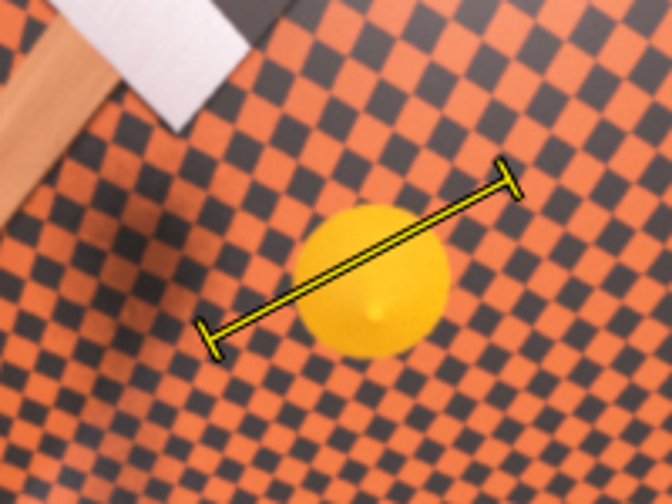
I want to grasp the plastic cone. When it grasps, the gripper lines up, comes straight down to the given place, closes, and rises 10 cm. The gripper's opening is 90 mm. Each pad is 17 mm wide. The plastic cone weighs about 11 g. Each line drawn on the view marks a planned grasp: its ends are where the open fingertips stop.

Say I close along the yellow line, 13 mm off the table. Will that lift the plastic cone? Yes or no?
No
